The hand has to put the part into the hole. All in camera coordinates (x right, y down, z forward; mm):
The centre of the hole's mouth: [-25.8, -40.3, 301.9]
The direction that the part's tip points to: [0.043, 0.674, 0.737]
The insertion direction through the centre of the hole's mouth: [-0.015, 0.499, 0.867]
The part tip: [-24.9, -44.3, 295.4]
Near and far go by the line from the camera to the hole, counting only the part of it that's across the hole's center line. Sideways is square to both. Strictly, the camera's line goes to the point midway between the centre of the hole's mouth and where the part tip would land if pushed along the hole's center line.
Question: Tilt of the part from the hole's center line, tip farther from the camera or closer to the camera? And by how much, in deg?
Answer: Closer, 13 deg
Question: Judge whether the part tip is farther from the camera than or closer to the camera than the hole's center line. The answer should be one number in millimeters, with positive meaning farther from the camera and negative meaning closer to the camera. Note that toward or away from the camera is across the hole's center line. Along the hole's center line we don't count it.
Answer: 0.2
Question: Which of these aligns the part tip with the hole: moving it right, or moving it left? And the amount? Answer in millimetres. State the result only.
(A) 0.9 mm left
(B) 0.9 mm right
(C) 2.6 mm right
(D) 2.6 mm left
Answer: A
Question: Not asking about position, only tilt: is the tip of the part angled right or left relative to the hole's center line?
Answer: Right
